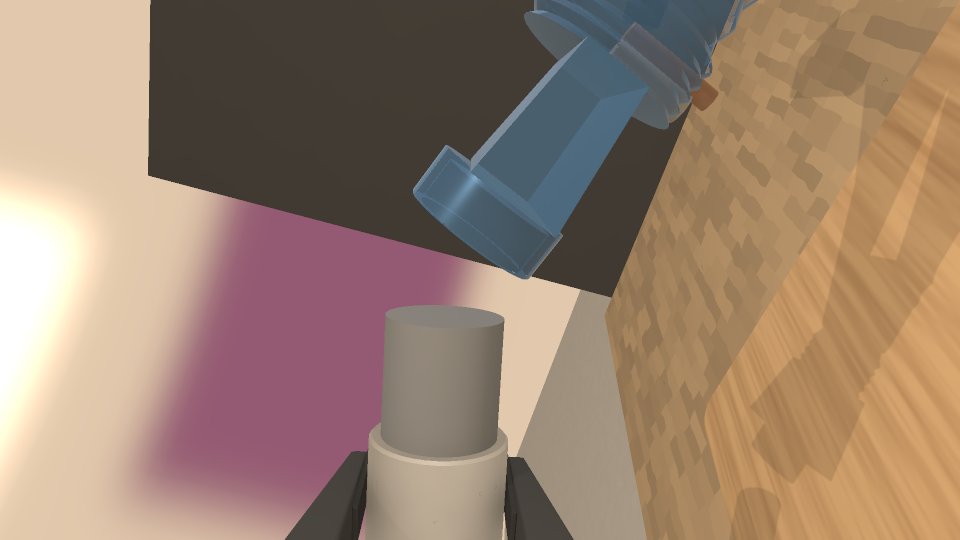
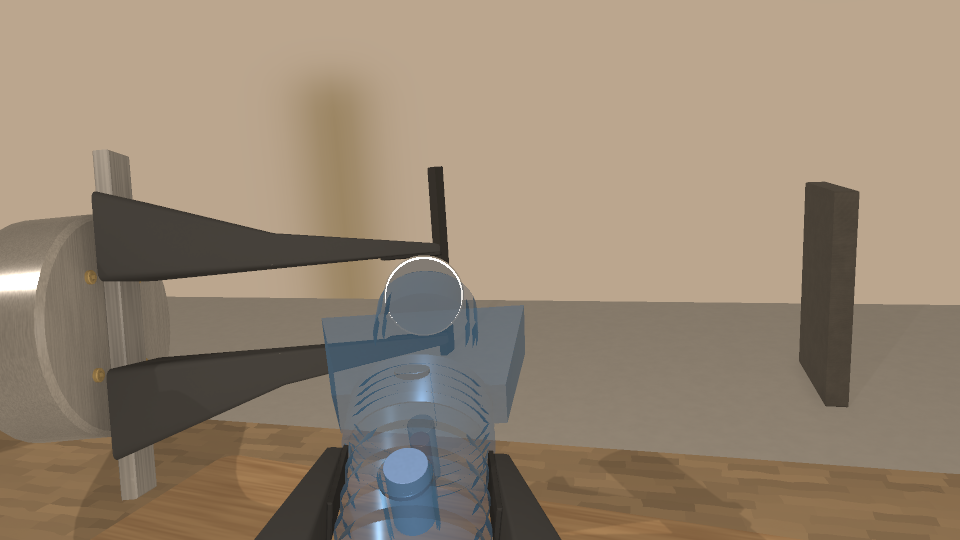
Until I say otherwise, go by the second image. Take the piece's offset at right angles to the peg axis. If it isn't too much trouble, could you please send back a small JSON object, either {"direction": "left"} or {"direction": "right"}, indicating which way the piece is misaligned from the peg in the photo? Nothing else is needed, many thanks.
{"direction": "right"}

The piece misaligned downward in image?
Yes

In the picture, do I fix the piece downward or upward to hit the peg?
Fix it upward in the picture.

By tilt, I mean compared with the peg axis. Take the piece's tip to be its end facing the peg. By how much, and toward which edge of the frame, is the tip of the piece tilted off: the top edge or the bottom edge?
34° toward the top edge

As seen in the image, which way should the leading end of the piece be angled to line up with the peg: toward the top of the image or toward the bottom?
bottom

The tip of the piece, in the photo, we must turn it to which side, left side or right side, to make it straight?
left

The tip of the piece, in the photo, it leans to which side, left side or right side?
right
